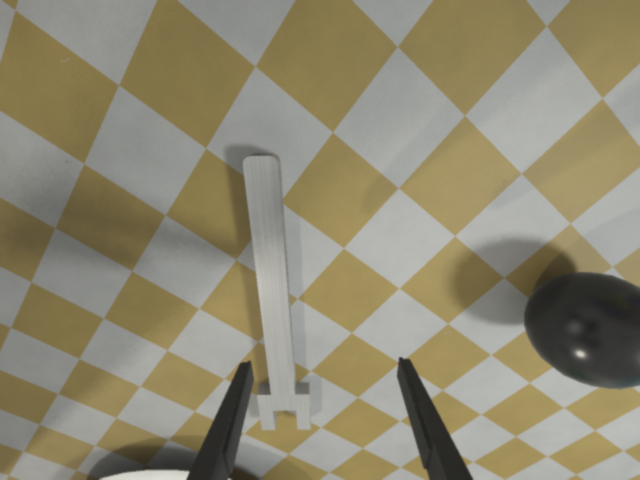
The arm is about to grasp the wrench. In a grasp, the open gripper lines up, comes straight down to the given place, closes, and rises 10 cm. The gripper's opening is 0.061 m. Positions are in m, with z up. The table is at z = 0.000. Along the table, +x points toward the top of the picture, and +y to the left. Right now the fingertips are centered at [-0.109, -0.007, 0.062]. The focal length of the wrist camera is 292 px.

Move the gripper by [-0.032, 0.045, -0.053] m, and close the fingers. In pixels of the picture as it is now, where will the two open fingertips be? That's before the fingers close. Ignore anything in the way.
[203, 338] and [299, 336]

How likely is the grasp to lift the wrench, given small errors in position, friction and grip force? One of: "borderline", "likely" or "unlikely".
borderline

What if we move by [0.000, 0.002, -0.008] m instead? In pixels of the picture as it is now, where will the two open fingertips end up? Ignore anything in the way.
[252, 354] and [388, 351]
